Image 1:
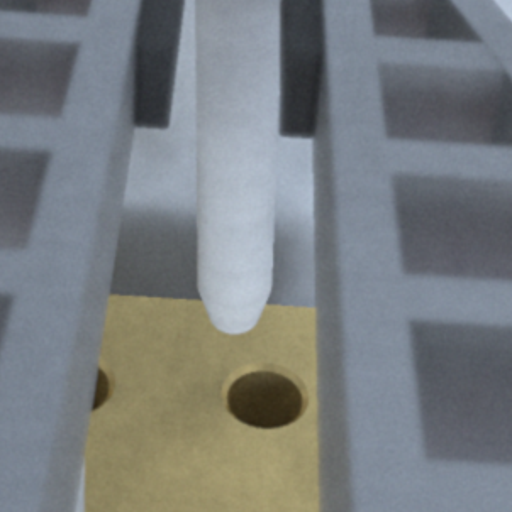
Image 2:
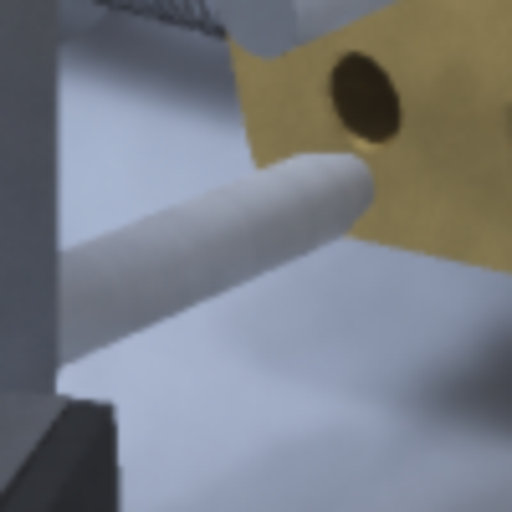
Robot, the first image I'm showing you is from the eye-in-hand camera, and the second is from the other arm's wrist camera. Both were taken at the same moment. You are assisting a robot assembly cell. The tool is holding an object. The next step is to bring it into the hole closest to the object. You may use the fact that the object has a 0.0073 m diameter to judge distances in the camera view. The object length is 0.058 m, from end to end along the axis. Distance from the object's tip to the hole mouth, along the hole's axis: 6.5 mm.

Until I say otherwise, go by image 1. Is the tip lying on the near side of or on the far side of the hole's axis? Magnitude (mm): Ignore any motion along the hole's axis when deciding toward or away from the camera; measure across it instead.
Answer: far side, 4.1 mm
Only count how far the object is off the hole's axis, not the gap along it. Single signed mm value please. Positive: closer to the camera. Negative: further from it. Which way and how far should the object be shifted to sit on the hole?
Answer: 4.1
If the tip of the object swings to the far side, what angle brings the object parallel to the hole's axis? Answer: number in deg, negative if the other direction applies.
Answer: -5
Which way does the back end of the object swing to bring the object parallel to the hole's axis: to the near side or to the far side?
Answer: far side
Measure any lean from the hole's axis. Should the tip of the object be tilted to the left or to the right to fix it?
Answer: The tip should be tilted to the left.
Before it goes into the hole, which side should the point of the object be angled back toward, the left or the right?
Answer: It should be angled back toward the left.
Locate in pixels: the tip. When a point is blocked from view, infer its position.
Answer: (234, 314)
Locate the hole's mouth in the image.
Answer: (265, 395)
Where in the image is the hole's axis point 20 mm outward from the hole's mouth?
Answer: (279, 239)
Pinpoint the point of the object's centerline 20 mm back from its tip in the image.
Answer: (236, 166)
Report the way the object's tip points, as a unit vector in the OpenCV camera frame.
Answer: [-0.02, 0.83, 0.55]
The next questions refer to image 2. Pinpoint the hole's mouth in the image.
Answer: (360, 101)
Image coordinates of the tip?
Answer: (350, 183)
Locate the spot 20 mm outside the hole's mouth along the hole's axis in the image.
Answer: (193, 186)
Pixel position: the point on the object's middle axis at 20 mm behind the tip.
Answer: (183, 256)
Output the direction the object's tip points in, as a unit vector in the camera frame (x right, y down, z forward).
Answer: [0.52, -0.41, 0.75]
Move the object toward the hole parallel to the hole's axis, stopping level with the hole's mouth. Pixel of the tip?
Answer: (400, 156)
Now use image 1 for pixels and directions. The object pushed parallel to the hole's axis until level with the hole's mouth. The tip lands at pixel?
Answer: (230, 361)
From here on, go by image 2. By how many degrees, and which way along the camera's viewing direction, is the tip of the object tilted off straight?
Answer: 5° away from the camera
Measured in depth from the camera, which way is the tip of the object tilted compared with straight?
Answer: Away from the camera
